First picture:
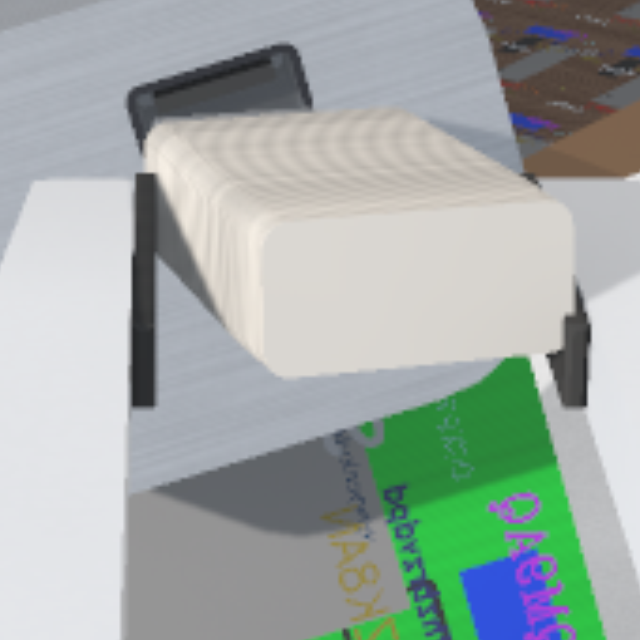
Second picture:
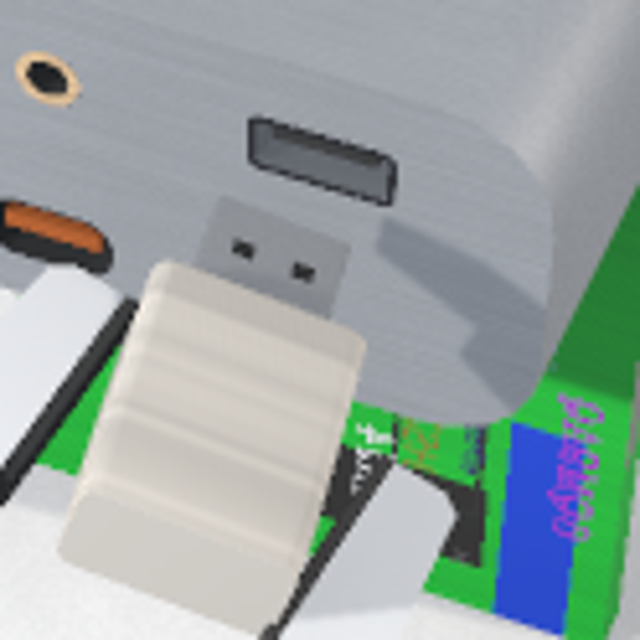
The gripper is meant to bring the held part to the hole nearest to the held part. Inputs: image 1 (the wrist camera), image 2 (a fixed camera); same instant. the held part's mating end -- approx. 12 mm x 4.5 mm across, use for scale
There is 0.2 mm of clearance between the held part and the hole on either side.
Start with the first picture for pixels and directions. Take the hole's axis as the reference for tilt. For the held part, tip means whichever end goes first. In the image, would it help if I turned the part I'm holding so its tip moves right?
Yes
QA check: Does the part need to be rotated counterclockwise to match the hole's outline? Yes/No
Yes
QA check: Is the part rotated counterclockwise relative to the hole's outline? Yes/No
No
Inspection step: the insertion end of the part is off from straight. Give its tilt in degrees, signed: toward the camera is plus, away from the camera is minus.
-3°
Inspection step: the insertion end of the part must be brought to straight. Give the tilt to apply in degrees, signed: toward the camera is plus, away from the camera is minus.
3°
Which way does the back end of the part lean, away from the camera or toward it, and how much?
Toward the camera, 3 degrees.
